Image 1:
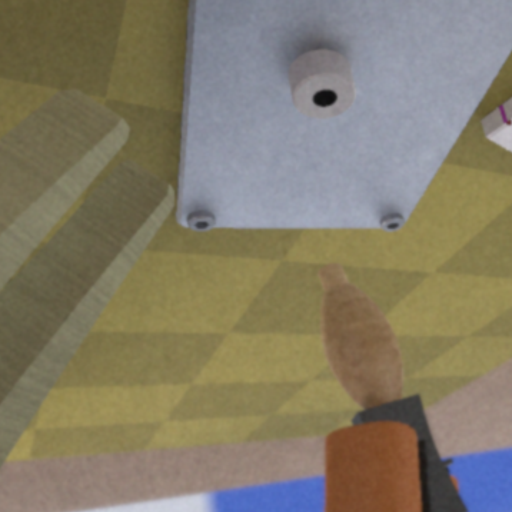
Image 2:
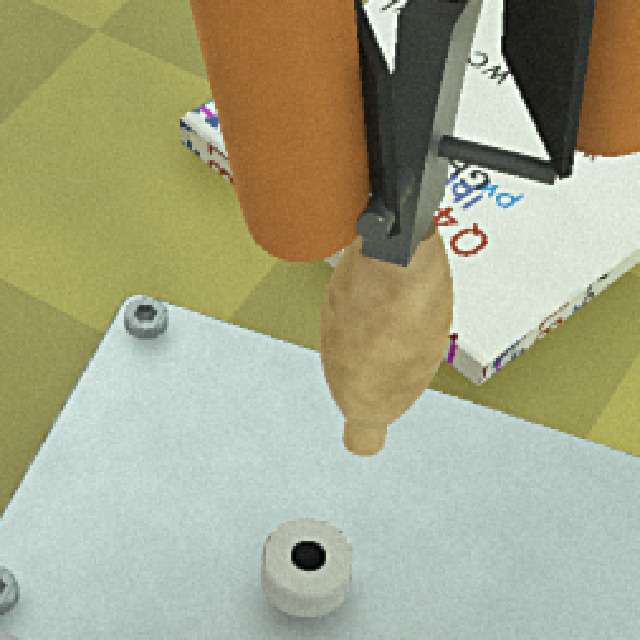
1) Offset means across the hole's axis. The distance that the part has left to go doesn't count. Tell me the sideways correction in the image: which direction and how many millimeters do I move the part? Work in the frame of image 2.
Left, 4 mm
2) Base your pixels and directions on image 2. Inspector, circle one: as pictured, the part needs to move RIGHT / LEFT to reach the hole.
Left
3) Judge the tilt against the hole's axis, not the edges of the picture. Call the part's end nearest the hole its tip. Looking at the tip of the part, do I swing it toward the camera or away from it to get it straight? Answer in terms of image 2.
Away
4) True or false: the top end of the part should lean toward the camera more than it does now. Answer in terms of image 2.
True
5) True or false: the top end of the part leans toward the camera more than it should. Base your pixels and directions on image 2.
False
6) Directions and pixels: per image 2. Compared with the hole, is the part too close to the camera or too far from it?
Too close
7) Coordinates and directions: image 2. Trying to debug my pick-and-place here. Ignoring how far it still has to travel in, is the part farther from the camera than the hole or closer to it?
Closer
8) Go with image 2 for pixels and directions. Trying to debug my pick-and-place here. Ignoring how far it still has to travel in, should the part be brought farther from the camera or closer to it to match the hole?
Farther
